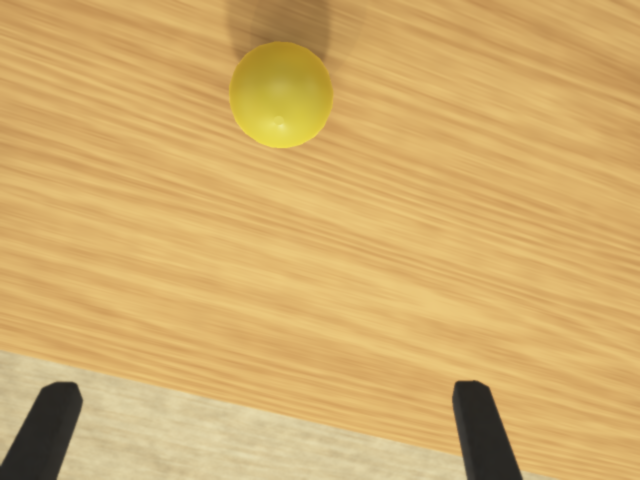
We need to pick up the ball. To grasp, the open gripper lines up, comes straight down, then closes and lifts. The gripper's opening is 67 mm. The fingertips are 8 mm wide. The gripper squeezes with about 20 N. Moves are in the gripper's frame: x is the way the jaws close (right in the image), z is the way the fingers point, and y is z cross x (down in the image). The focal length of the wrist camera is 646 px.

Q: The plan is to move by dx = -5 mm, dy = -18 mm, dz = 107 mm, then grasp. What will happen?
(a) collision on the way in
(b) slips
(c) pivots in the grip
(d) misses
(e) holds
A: b
